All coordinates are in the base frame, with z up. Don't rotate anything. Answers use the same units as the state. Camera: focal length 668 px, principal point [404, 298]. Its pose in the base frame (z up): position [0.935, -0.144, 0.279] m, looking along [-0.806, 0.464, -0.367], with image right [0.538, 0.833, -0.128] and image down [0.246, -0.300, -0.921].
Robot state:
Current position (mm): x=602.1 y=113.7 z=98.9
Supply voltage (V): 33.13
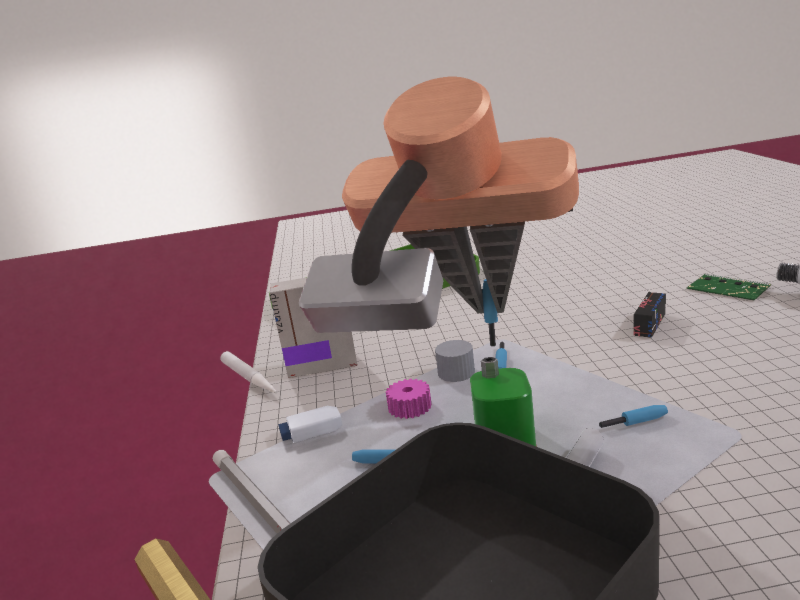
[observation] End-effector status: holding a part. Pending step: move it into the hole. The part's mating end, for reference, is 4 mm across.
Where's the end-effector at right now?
x=602.1 y=113.7 z=98.9
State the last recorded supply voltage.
33.13 V
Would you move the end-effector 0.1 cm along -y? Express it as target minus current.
x=0.0 y=-1.0 z=0.0
